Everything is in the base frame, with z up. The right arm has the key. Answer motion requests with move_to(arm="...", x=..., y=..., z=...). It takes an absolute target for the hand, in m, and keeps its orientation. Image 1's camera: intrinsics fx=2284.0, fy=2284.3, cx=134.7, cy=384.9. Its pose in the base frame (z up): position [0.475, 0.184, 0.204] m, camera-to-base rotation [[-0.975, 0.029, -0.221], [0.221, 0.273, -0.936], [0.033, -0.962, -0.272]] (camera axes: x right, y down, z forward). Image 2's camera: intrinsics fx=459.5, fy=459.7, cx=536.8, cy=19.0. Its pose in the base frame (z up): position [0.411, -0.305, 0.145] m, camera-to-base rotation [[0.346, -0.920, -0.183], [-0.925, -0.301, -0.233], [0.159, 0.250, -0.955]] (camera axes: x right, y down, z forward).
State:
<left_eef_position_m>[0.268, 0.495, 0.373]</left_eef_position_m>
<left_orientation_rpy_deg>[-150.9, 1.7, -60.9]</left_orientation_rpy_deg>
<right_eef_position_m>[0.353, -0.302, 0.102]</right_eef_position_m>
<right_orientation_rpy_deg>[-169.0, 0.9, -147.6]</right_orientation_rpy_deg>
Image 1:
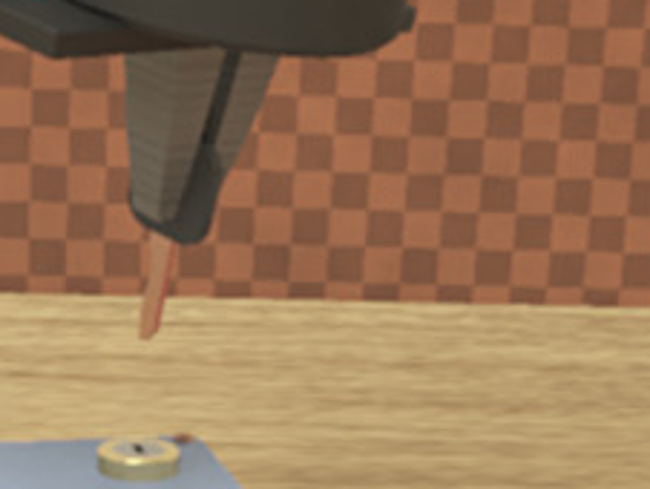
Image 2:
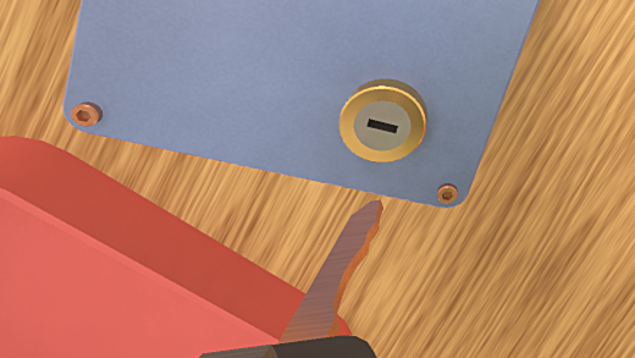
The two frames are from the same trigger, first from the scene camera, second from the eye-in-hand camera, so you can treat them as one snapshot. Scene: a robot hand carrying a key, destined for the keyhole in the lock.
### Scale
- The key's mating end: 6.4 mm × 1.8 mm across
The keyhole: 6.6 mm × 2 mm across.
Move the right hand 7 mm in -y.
move_to(arm="right", x=0.353, y=-0.309, z=0.102)
